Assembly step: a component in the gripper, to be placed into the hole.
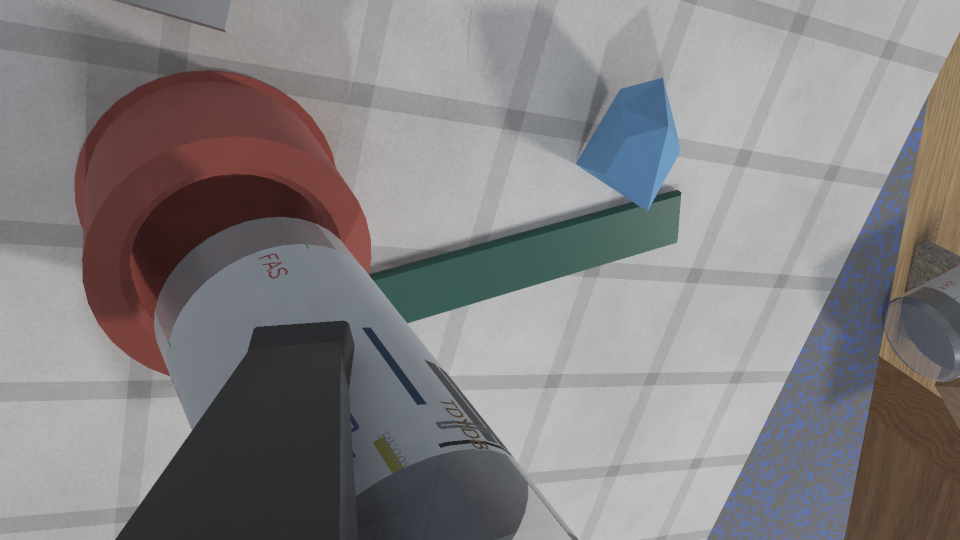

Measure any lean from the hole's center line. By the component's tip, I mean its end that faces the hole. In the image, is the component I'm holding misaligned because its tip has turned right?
No
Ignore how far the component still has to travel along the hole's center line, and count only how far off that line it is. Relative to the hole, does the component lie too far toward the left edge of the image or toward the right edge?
It lies too far toward the right edge.
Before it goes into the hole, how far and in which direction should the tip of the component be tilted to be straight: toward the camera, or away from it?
8° away from the camera
